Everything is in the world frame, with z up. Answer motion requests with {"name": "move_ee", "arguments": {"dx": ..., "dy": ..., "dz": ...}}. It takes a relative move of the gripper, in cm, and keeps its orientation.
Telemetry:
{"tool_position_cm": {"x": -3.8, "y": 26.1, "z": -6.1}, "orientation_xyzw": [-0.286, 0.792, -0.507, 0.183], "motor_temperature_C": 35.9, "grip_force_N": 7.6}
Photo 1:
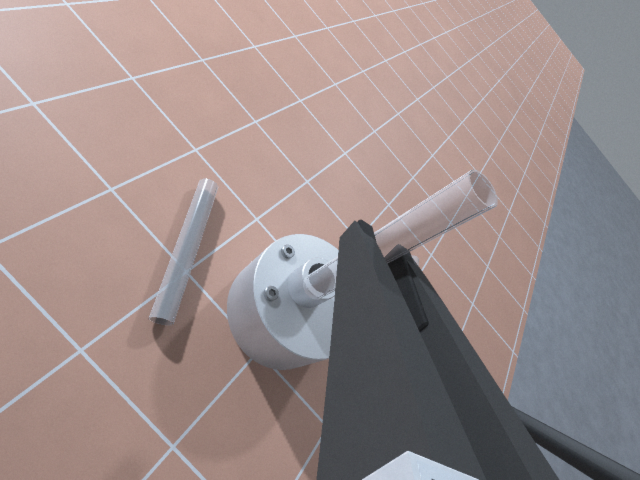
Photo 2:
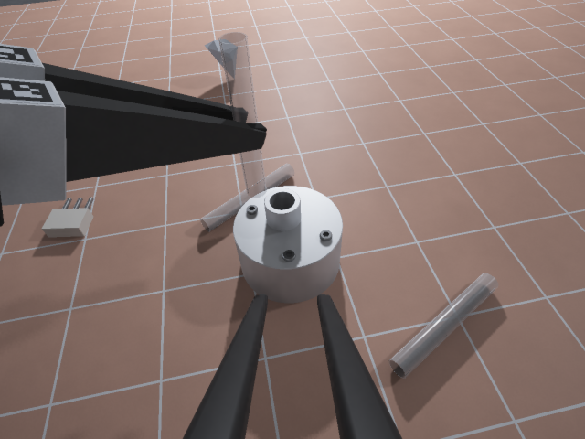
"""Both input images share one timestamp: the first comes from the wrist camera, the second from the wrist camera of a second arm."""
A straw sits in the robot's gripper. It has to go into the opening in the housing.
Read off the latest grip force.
7.6 N
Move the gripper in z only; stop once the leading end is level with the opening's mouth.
{"name": "move_ee", "arguments": {"dx": 0.0, "dy": 0.0, "dz": -0.9}}
